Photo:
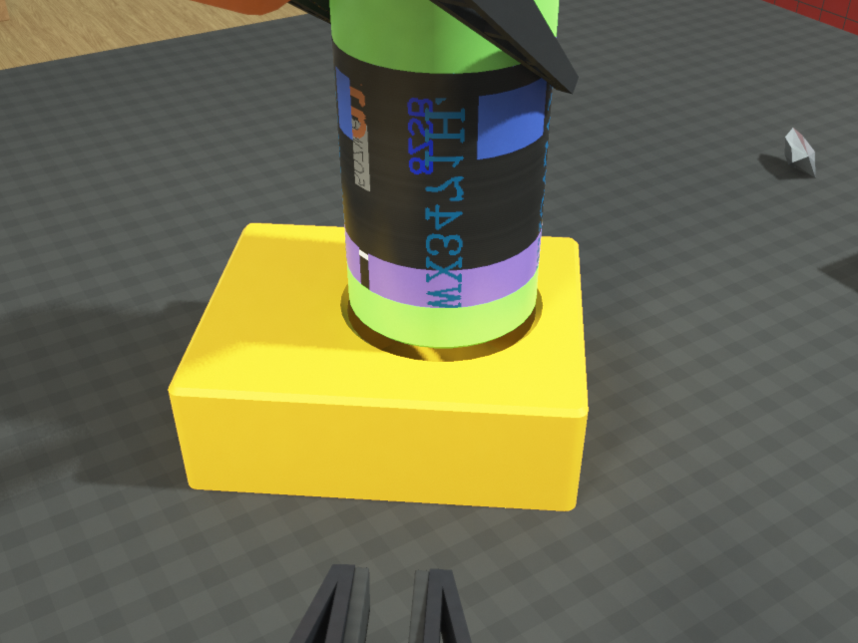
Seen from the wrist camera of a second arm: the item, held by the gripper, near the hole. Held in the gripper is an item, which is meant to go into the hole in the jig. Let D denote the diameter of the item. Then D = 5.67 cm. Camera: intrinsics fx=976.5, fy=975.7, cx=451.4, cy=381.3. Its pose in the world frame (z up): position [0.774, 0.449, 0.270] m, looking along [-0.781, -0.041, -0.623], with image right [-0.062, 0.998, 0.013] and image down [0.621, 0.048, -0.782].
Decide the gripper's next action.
It's lined up and straight, so guide it straight in.
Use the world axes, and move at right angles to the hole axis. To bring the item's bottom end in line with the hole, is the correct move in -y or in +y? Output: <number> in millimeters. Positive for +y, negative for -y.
-0.3
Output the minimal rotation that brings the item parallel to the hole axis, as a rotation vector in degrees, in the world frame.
[0, 0, 0]
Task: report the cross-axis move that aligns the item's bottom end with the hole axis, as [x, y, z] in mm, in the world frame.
[0.2, -0.3, 0.0]
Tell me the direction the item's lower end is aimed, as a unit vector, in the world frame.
[0.00, 0.00, -1.00]
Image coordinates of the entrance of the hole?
(441, 300)
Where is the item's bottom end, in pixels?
(442, 297)
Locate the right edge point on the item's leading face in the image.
(528, 297)
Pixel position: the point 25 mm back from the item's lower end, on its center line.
(443, 224)
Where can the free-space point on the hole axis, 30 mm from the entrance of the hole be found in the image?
(442, 213)
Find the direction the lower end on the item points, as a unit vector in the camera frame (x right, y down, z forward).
[-0.01, 0.78, 0.62]
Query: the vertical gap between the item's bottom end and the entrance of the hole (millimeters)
1.2
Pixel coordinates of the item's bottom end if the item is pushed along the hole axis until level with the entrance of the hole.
(442, 300)
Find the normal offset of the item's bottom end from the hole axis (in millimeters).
0.4
